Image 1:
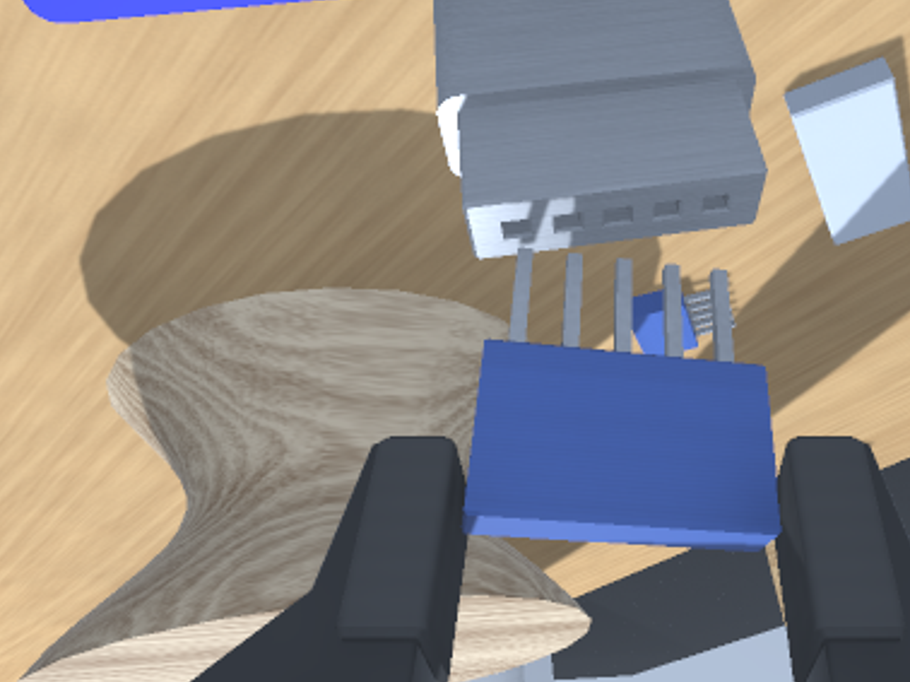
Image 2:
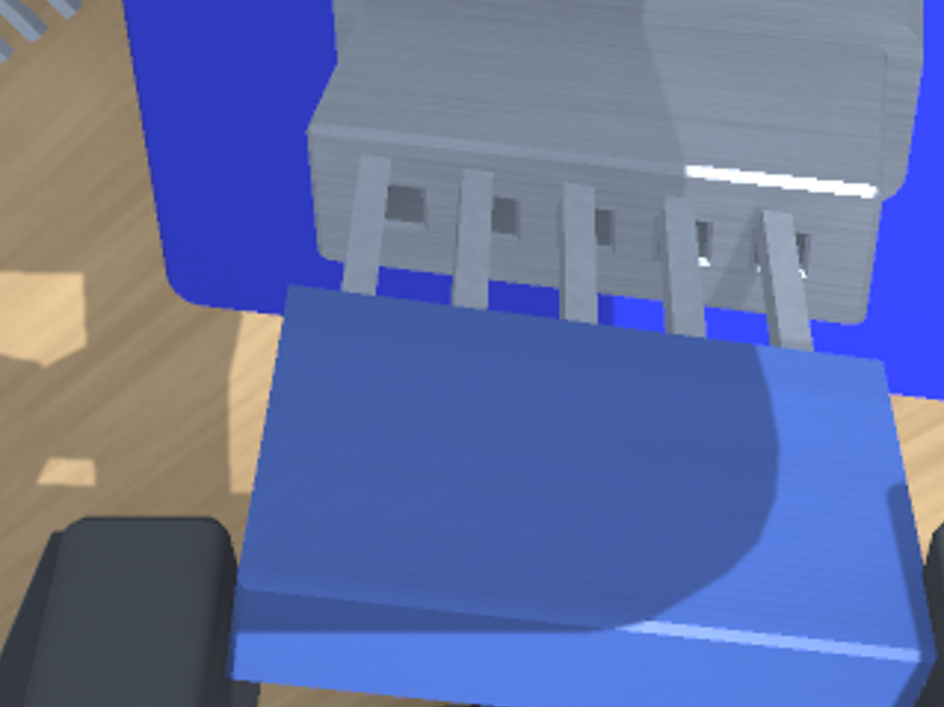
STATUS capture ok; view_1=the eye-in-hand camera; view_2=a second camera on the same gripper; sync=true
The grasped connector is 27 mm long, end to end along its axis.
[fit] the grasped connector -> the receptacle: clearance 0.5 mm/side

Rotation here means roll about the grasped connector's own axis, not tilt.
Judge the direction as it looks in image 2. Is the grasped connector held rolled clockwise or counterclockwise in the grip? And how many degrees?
Clockwise, 10.8 degrees
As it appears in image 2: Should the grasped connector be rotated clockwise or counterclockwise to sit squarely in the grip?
Counterclockwise
